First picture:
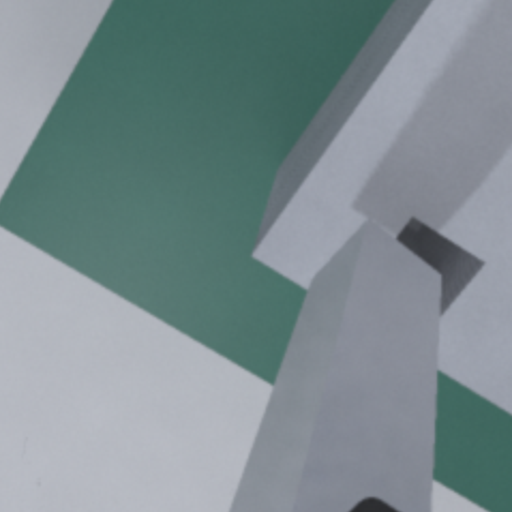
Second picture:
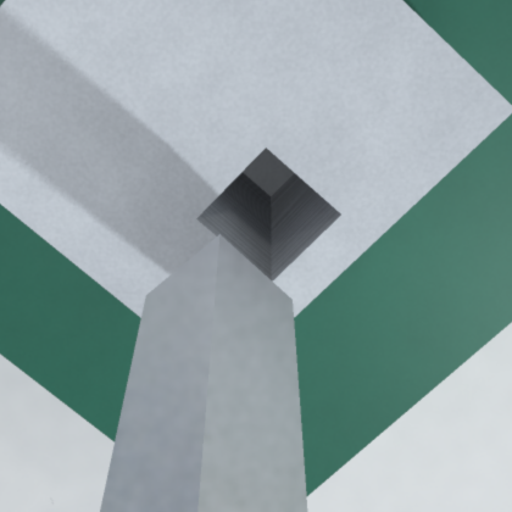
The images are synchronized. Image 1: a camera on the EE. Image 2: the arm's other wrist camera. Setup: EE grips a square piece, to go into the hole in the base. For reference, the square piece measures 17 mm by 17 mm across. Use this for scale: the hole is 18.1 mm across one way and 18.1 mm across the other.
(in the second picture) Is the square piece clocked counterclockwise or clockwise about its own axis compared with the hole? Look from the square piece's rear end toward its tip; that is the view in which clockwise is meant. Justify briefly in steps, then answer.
Across its tip, its midline runs from [182, 265] to [254, 328]
Matched to the hole, that would run from [179, 267] to [257, 326]
So it's rolled about 4° clockwise
=> Clockwise

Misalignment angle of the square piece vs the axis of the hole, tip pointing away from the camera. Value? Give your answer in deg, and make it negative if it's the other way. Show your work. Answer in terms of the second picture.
If it were straight, the square piece would be seen about 28° from end-on
It's seen about 36° from end-on
Its rear end leans 36 - 28 = 8° away from the camera, so its tip points toward the camera
=> -8

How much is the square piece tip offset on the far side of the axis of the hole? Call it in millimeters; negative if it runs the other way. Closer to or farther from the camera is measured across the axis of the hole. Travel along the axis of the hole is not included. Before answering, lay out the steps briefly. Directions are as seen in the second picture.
The second picture: tip at [219, 297], hole at [268, 216]
The first picture: tip at [375, 276], hole at [423, 272]
Let g be the gap along the axis, d the offset away from the second picture's camera, and s the offset to the right in the second picture
s ≈ -7.4 mm
In the second picture it looks 13.2 mm out along the axis: 0.38 g + 0.92 d + 0.06 s = 13.2
In the first picture it looks -0.4 mm out along the axis: 0.5 g - 0.08 d + 0.86 s = -0.4
Solving: g = 13.4 mm, d = 9.3 mm
=> +9.3

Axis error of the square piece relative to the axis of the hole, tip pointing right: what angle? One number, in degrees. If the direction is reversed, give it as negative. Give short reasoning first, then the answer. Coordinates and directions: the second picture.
Tip at [219, 297]
30 mm back along its center line: [209, 434]
If it were straight, that would be at [204, 409]
The difference has a component of 5.9 px right
At about 7.8 px/mm, that's 5.9 / 7.8 = 0.8 mm
Its rear end leans asin(0.8 / 30) = 2° that way, so its tip points left
=> -2

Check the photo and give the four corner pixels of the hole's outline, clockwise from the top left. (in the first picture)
[412, 216], [485, 262], [432, 326], [361, 282]

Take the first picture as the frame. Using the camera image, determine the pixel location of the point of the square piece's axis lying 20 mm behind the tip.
[361, 345]

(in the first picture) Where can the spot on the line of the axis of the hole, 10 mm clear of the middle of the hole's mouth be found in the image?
[427, 299]

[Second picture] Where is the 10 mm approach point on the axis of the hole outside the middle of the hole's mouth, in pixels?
[268, 239]

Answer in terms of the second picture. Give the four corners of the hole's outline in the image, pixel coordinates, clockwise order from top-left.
[265, 147], [341, 214], [271, 282], [196, 218]

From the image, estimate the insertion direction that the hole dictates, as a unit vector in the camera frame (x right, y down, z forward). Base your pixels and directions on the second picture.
[0.05, -0.29, 0.96]

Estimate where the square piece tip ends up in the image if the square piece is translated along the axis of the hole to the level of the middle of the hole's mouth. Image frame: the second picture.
[223, 262]

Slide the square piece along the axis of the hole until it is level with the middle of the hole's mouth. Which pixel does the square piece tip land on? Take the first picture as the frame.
[374, 242]

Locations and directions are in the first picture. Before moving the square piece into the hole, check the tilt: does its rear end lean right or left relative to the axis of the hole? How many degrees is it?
8 degrees left

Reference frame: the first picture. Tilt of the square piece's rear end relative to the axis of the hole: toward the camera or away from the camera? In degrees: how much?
1 degree away
